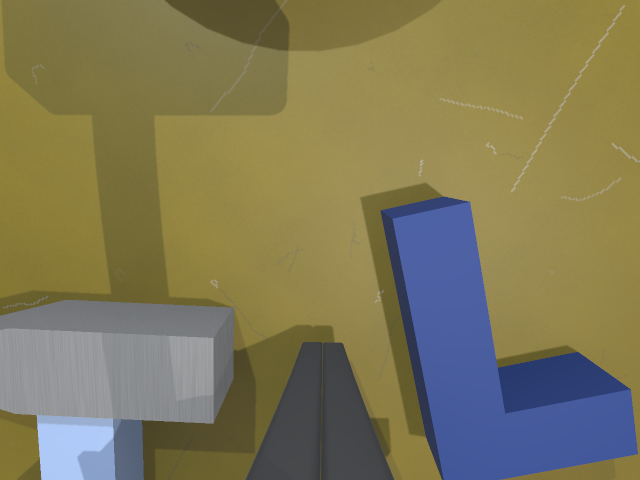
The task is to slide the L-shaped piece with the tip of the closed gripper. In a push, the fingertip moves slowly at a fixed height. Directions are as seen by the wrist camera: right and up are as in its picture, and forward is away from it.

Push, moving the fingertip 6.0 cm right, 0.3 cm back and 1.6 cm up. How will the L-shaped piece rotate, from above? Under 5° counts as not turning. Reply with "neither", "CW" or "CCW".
CW

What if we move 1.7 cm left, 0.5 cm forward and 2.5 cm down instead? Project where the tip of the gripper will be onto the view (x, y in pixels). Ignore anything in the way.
(273, 422)

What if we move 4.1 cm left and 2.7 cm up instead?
(195, 270)

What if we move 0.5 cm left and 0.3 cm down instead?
(307, 363)

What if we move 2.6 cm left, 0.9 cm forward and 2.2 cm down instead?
(247, 409)

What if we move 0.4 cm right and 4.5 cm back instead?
(343, 411)

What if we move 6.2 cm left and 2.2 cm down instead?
(129, 421)
